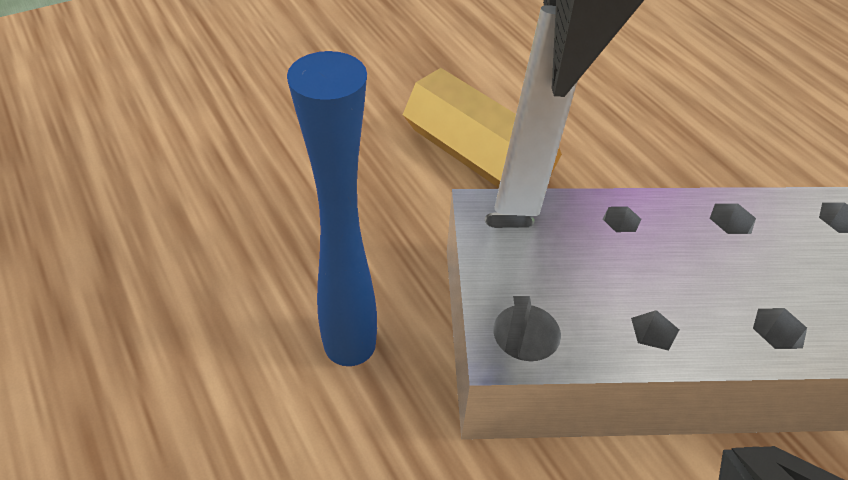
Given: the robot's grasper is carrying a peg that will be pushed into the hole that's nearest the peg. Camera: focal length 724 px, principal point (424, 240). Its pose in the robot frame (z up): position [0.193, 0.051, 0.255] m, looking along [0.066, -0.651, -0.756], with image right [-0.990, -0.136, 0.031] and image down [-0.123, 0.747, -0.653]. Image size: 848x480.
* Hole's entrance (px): (509, 220)
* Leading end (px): (517, 210)
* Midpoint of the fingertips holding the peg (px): (554, 78)
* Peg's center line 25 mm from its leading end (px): (529, 162)
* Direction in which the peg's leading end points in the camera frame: [-0.12, 0.75, 0.65]
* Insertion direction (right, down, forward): [-0.03, 0.65, 0.76]
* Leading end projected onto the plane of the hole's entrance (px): (515, 216)
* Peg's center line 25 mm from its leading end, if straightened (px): (525, 167)
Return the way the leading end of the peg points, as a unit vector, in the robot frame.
[0.07, 0.15, -0.99]
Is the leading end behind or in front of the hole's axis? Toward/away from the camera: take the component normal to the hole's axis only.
Behind
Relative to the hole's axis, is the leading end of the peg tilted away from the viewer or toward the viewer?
Toward
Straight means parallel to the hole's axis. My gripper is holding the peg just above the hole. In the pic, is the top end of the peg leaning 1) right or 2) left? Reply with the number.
1
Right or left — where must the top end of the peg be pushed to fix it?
It must be pushed to the left.
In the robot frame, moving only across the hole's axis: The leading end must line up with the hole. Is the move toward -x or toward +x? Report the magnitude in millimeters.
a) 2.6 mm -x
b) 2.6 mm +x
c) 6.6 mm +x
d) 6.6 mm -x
b
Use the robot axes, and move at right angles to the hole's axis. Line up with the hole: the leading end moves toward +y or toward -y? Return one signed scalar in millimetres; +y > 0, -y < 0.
2.5
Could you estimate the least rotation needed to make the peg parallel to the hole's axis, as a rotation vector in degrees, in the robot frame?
[-9, 4, 0]
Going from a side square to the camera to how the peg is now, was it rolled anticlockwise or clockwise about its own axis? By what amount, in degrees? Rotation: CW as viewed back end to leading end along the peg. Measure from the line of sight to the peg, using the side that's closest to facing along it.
17 deg anticlockwise
